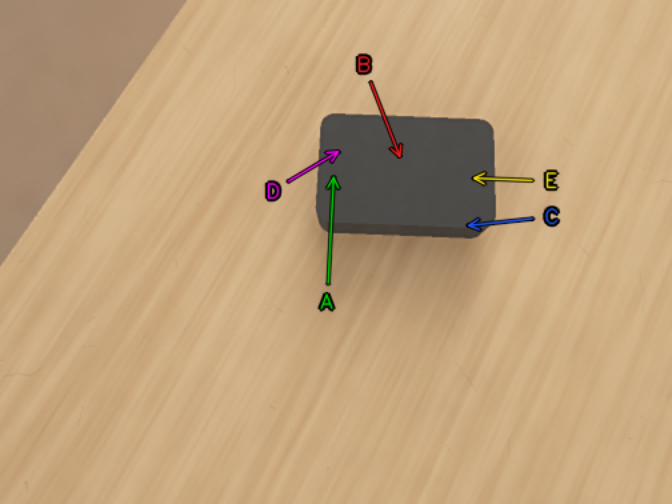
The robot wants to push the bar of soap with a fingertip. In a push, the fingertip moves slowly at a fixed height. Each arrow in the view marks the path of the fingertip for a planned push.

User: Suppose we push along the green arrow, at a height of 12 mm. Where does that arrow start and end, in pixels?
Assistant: From (328, 283) to (333, 177)

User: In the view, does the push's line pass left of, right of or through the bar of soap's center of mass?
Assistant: Left of it

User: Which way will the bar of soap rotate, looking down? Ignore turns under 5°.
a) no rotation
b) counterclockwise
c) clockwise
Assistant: c
